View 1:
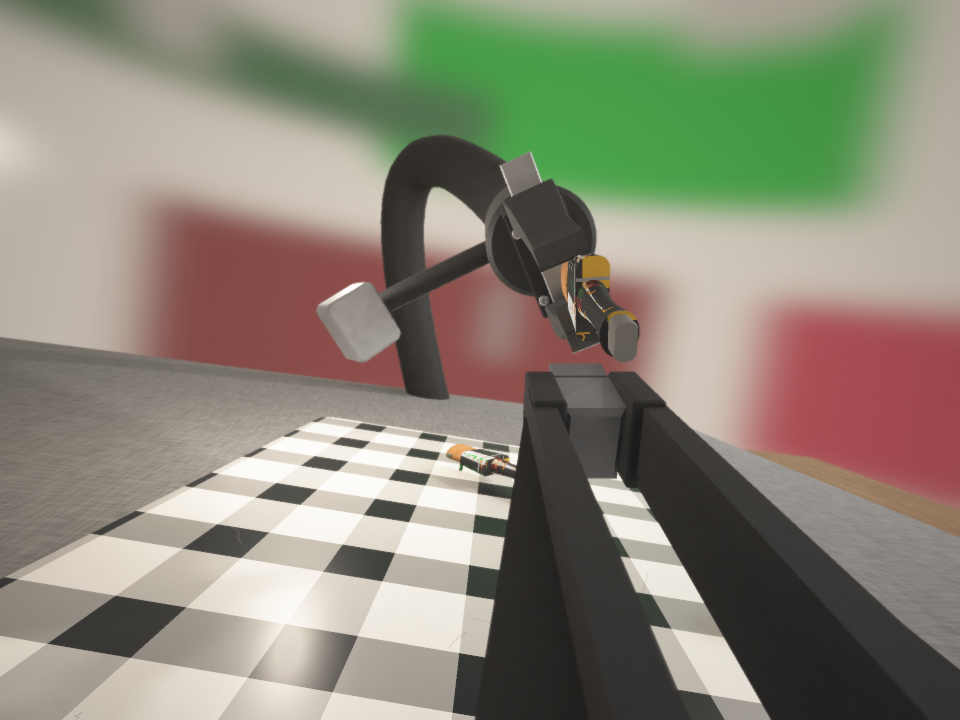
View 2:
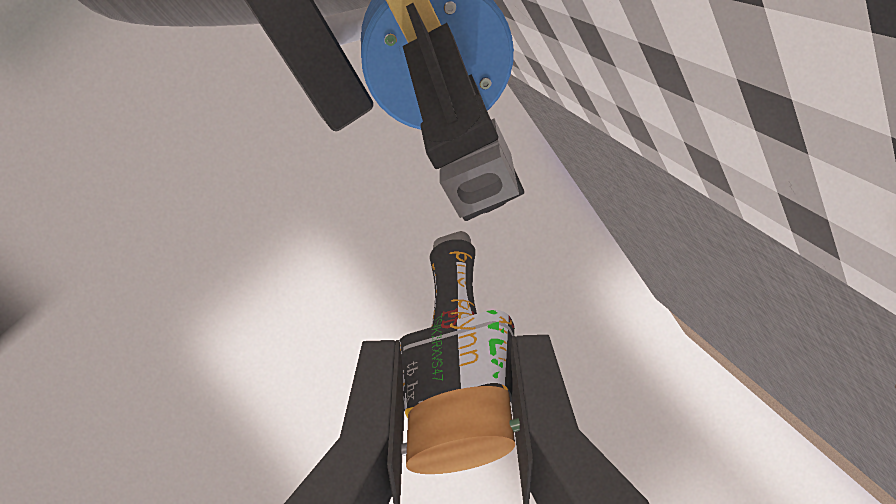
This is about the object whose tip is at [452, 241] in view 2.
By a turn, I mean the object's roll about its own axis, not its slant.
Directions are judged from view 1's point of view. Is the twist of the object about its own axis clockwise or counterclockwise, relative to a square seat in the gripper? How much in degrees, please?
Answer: Clockwise, 19°

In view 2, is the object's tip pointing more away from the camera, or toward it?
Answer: Away

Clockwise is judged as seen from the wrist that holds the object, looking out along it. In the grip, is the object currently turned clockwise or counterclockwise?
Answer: Counterclockwise

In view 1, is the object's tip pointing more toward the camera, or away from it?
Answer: Toward
